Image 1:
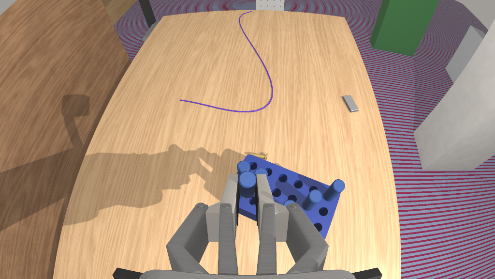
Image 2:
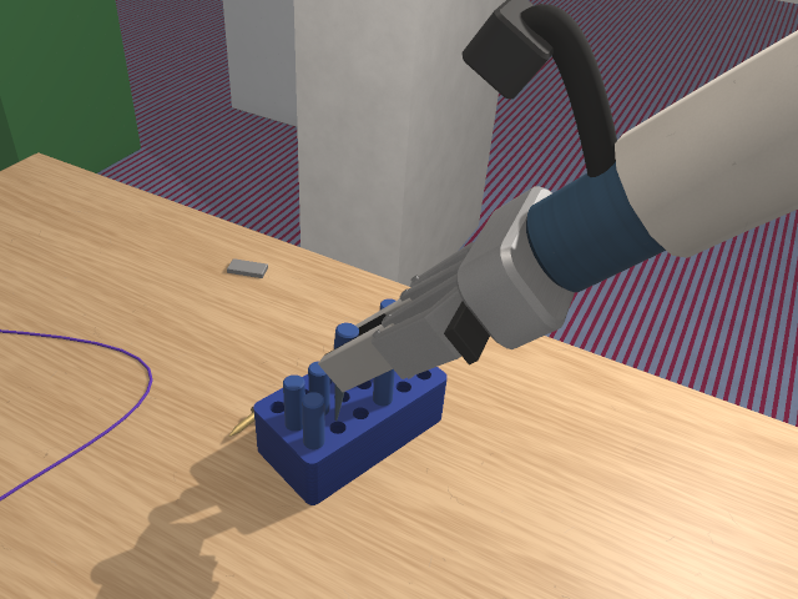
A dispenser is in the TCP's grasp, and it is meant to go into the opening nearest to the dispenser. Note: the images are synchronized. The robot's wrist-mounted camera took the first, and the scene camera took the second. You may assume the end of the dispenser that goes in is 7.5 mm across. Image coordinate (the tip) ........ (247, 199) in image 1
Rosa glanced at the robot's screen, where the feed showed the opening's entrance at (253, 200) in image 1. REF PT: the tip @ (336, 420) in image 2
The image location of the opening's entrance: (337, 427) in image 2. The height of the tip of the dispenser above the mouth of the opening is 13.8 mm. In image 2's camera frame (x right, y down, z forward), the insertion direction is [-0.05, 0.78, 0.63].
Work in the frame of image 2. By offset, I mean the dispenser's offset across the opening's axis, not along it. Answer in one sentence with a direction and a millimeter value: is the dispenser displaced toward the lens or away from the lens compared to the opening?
It is displaced 6.3 mm toward the lens.
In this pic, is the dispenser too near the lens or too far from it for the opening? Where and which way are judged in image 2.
Too near
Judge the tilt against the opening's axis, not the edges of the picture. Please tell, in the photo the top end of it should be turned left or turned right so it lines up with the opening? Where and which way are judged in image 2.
left
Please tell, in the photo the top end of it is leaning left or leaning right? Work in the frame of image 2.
right
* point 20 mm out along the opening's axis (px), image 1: (253, 195)
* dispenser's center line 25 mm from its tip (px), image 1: (247, 193)
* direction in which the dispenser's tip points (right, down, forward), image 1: [0.00, 0.46, 0.89]
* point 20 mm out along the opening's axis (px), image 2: (338, 405)
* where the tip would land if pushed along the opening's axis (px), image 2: (335, 435)
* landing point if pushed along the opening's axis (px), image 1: (248, 202)
